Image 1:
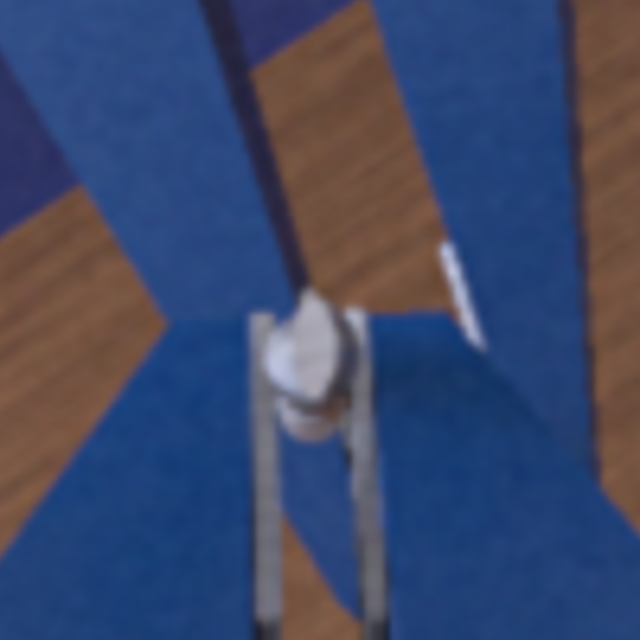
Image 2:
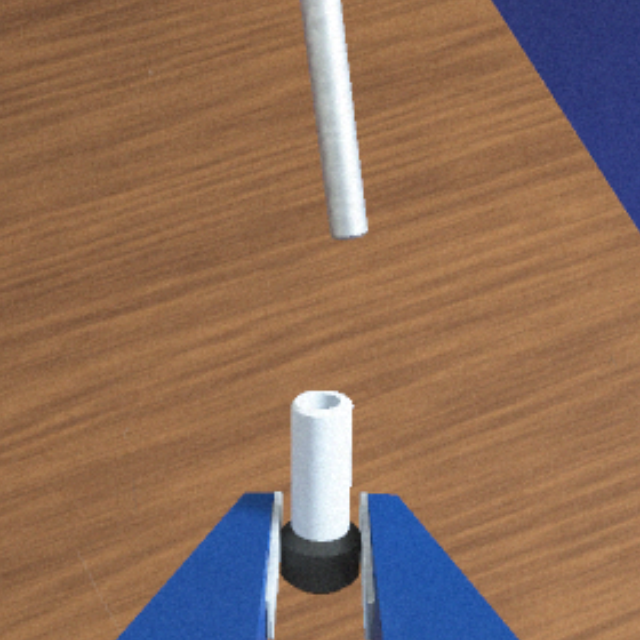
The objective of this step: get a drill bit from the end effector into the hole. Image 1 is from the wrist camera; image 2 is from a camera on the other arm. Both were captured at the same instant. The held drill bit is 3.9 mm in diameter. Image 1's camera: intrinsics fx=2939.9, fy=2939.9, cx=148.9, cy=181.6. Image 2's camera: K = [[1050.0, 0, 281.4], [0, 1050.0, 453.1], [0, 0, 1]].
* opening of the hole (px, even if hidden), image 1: [411, 465]
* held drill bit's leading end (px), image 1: [312, 409]
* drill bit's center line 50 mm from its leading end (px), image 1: [313, 364]
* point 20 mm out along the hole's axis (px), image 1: [363, 433]
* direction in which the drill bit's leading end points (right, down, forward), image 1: [0.05, 0.12, 0.99]
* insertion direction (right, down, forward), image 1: [0.23, 0.19, 0.96]
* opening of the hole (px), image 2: [322, 401]
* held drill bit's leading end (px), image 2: [349, 236]
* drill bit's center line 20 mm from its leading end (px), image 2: [323, 30]
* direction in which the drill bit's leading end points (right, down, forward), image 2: [0.14, 0.93, 0.33]
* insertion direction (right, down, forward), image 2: [0.00, 0.89, 0.46]
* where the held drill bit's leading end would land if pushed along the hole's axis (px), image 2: [344, 410]
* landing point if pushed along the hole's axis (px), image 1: [364, 443]

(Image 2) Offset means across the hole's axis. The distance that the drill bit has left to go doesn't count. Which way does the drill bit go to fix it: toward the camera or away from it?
Away from the camera, 2.3 mm.

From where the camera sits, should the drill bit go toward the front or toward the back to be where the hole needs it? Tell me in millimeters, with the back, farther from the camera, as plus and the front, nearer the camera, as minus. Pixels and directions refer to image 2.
+2.3 mm

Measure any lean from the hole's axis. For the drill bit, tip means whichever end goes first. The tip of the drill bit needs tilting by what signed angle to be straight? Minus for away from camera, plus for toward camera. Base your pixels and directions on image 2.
-7°

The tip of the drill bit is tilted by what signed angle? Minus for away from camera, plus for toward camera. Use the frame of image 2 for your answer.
+7°

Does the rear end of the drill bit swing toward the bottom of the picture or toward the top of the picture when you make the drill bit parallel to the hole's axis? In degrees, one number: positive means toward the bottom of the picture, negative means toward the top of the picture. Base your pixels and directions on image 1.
-5
